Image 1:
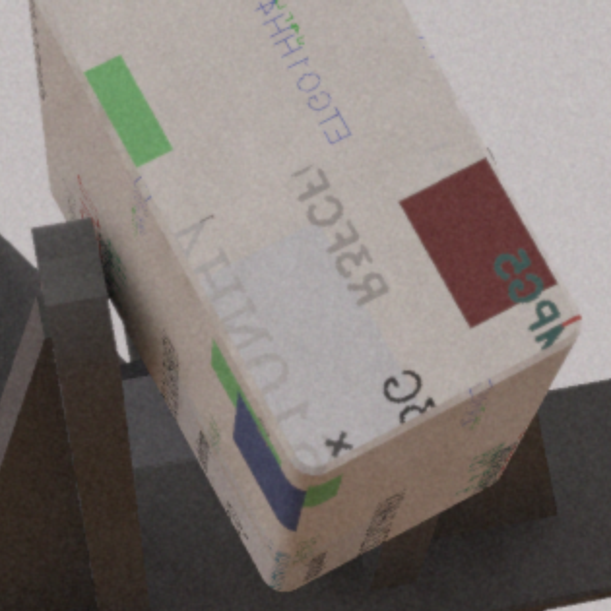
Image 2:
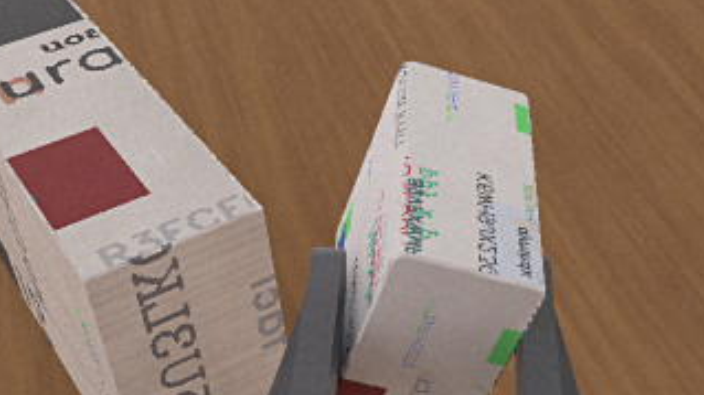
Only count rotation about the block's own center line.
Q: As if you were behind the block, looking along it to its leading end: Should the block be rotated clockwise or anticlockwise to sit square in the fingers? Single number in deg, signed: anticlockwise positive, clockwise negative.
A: 17
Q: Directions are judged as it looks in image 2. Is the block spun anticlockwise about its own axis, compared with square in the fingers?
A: no
